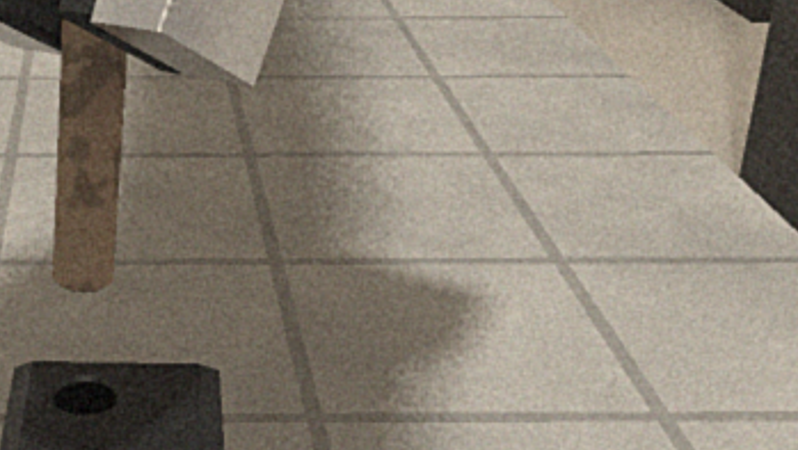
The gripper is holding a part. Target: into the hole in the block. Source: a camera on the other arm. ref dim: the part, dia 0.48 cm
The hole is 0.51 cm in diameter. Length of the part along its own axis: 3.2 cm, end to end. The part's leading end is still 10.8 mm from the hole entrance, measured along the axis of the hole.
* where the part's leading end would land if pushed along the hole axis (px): (84,395)
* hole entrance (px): (85,394)
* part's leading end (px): (82,279)
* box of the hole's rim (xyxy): [54, 377, 116, 412]
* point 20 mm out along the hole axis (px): (82,172)
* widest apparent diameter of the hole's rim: 62 px
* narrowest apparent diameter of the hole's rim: 35 px
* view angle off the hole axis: 57 degrees
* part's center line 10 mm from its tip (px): (88,164)
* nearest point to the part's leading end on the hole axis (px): (83,279)
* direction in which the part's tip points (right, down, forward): [-0.05, 0.89, 0.46]

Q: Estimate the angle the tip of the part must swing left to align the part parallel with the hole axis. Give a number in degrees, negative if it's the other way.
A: -3

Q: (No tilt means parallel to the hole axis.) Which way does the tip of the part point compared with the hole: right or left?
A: Left
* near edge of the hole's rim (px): (85,412)
